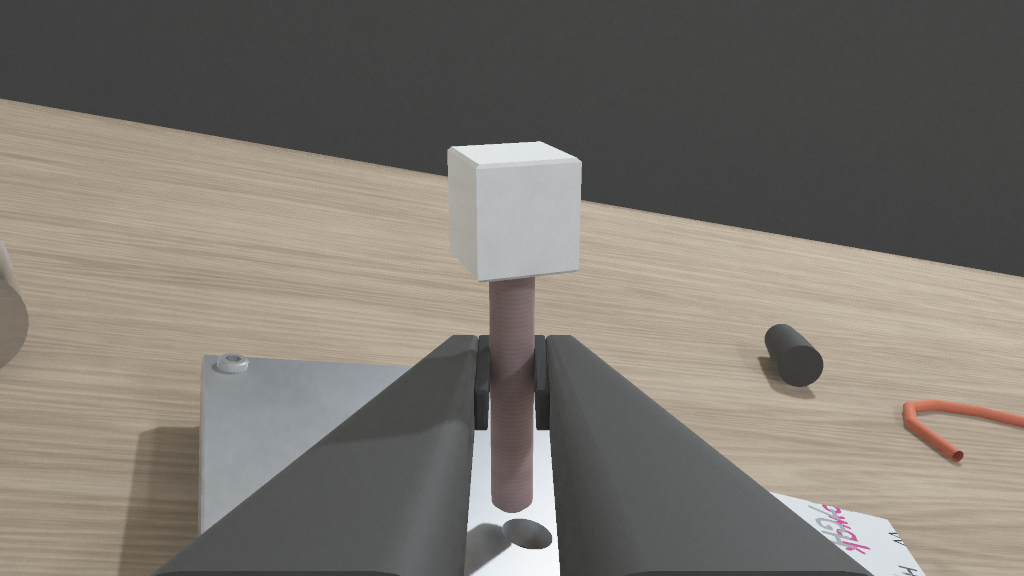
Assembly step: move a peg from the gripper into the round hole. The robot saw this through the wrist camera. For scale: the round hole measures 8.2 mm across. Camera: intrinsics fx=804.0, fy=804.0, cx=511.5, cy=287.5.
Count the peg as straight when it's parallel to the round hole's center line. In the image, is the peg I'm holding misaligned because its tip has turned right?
Yes

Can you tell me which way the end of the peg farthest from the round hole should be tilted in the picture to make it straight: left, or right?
Right

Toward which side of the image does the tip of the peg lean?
Right

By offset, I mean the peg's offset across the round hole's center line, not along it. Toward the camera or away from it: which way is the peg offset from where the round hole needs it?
Away

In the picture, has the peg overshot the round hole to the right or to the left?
It has overshot to the left.

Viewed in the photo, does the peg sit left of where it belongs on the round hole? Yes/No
Yes

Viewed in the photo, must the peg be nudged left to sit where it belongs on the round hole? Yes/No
No

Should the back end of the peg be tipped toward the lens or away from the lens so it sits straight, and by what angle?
Away from the lens, 5°
